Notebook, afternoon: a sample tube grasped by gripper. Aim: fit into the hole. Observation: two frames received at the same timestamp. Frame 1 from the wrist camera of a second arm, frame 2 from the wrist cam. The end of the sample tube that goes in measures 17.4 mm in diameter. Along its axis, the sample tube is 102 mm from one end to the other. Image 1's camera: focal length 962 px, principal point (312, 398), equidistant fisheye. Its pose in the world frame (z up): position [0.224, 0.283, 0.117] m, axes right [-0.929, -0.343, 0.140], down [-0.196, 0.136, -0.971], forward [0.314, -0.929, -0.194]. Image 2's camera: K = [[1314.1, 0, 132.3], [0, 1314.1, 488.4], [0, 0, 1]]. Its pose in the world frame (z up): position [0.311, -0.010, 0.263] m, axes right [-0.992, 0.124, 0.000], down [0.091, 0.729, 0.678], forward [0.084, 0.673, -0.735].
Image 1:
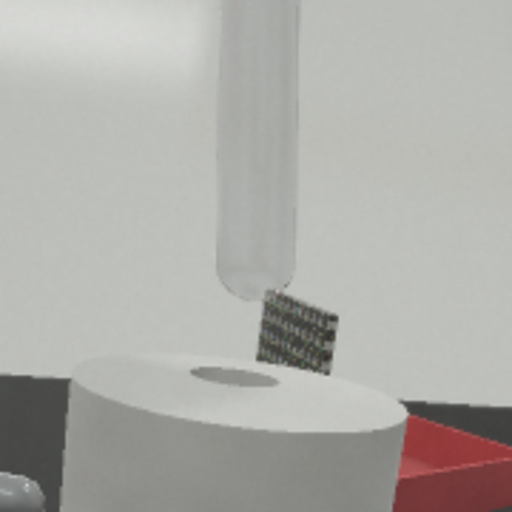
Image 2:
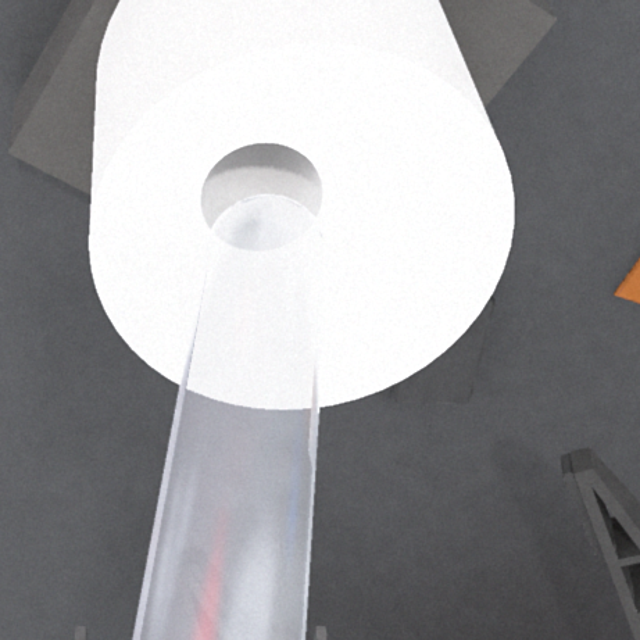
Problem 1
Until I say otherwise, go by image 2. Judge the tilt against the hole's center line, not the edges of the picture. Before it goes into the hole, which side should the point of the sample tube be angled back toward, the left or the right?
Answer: It should be angled back toward the left.
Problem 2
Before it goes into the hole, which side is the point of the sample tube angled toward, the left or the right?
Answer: It's angled toward the right.
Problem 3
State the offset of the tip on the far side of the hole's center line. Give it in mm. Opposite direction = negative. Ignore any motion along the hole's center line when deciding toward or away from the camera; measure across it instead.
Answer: -4.9
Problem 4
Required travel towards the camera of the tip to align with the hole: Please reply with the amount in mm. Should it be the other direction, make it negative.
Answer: -4.9
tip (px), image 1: (255, 301)
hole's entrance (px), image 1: (234, 376)
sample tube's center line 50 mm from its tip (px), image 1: (258, 71)
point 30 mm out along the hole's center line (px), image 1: (253, 236)
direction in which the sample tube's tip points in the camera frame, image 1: [-0.01, 0.99, 0.13]
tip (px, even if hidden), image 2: (270, 225)
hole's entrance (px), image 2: (261, 198)
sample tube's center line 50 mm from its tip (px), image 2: (242, 448)
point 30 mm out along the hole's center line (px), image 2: (276, 308)
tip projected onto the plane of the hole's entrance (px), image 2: (262, 170)
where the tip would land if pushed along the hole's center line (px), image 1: (245, 374)
